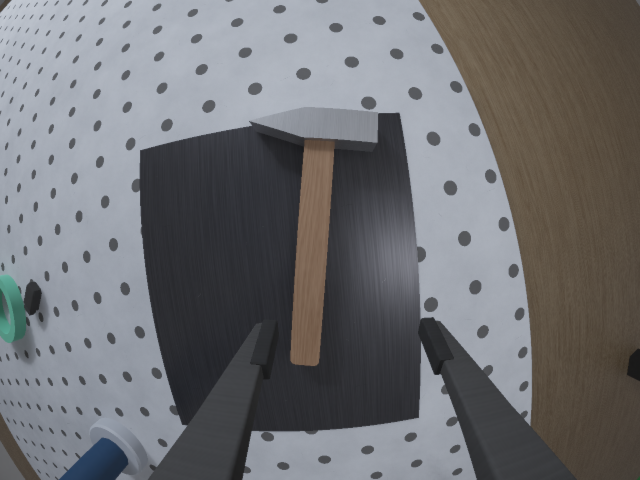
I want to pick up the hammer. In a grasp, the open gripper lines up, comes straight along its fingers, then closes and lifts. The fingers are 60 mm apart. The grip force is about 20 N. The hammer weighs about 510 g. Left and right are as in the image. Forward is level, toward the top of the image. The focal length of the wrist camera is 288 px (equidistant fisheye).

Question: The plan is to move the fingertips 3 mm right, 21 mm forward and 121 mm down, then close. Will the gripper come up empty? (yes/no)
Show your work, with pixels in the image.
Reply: Open fingertips: (305, 256) and (377, 255)
Their height above the table: 8 mm
Way in: a finger hits the hammer at (297, 267).
Answer: yes
